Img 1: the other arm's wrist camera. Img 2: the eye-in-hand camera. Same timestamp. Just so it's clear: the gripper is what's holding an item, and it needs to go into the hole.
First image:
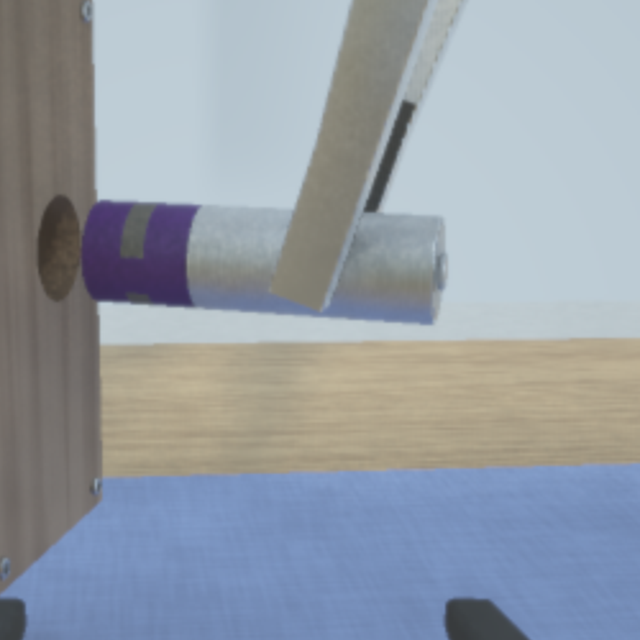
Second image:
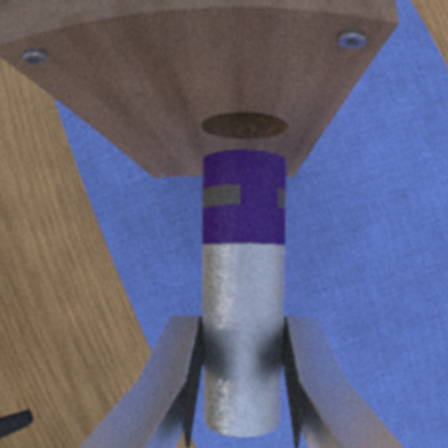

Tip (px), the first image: (99, 250)
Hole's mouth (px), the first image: (59, 248)
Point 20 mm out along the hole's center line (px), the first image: (149, 253)
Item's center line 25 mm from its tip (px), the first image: (215, 257)
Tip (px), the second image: (244, 159)
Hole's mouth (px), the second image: (244, 126)
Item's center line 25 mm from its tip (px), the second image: (243, 255)
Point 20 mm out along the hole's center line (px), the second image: (244, 200)
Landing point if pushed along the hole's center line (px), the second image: (244, 126)
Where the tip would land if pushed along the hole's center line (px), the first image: (59, 248)
